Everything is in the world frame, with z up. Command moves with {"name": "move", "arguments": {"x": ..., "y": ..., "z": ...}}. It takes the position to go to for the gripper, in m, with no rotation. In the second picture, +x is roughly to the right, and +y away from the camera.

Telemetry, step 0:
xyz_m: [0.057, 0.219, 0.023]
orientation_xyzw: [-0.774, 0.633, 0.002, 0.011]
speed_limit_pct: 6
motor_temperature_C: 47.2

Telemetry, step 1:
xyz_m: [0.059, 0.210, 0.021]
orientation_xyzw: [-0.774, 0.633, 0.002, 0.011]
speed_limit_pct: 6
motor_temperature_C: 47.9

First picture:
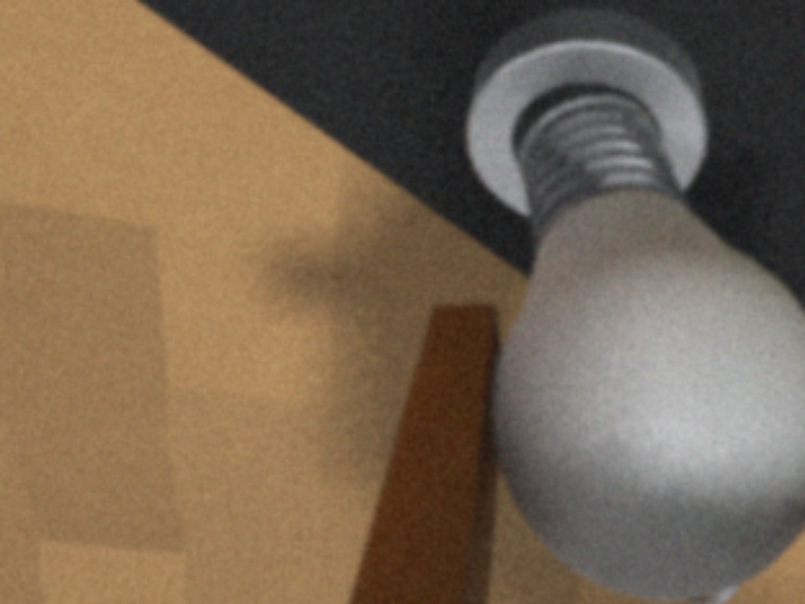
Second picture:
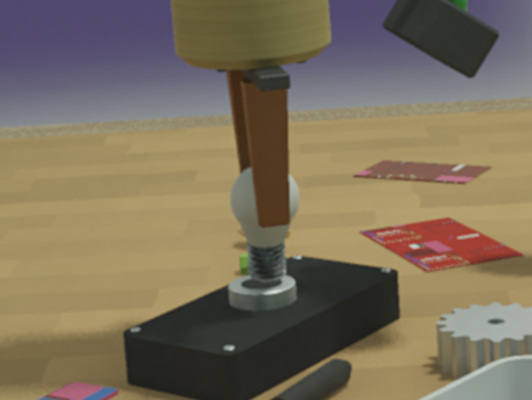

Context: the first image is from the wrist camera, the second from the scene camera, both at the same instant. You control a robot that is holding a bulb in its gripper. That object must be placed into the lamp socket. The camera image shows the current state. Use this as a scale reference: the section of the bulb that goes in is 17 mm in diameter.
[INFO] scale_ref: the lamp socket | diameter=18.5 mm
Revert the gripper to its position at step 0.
{"name": "move", "arguments": {"x": 0.057, "y": 0.219, "z": 0.023}}
